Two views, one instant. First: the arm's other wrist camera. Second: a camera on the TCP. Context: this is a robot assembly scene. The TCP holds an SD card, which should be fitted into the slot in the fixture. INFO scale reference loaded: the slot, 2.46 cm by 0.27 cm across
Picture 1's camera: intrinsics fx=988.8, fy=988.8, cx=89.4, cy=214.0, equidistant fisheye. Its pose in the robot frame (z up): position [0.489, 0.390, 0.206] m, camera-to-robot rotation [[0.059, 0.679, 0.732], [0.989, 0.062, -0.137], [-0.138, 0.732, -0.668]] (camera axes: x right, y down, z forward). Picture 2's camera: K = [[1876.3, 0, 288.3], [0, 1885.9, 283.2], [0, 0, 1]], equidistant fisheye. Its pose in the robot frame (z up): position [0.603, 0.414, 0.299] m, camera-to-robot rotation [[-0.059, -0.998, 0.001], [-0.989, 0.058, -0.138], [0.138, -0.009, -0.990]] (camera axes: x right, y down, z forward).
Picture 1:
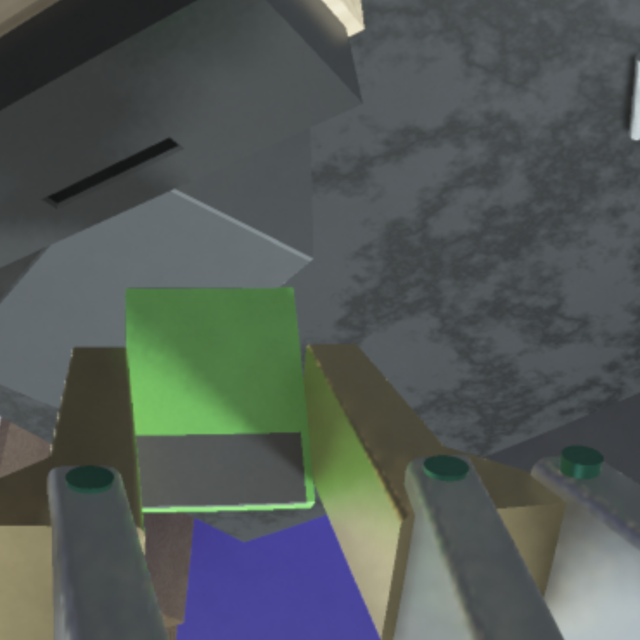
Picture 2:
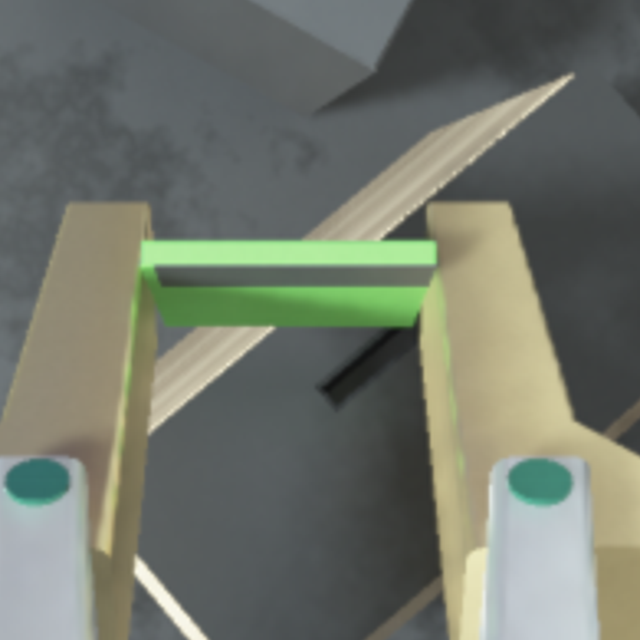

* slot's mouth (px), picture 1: (110, 174)
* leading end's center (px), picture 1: (209, 290)
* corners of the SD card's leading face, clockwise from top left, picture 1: (125, 287), (293, 286), (290, 293), (124, 294)
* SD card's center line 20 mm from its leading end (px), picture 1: (217, 422)
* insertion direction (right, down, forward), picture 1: [0.00, -0.84, 0.54]
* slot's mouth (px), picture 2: (414, 323)
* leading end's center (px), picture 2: (288, 315)
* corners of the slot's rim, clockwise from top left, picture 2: (321, 386), (490, 242), (506, 261), (337, 405)
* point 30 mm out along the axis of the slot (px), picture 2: (435, 274)
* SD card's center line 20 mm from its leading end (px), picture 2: (288, 279)
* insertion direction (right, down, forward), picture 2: [0.00, 0.17, 0.98]
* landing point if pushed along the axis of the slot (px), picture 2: (288, 347)
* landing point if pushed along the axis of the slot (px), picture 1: (200, 165)
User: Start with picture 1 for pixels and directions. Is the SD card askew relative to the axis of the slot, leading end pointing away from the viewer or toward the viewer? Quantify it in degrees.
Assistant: 0°
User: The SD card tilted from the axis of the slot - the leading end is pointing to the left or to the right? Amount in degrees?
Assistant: 0°
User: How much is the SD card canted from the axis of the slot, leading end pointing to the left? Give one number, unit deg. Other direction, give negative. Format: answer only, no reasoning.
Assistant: 0
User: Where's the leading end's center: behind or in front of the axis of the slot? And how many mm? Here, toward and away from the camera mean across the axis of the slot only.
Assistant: in front, 1.5 mm
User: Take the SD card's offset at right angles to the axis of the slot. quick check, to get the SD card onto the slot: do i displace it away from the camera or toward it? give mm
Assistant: away from the camera, 1.5 mm
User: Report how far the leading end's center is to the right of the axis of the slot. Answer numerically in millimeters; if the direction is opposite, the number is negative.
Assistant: +13.9
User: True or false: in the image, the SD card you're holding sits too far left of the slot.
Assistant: False
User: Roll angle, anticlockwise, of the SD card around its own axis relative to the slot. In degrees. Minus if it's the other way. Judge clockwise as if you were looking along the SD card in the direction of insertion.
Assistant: -40
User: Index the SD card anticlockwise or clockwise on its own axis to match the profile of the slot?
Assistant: anticlockwise
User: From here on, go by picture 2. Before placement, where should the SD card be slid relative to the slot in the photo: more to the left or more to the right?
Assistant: It should be slid more to the right.
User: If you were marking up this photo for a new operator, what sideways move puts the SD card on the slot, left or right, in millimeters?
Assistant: Right, 13.8 mm
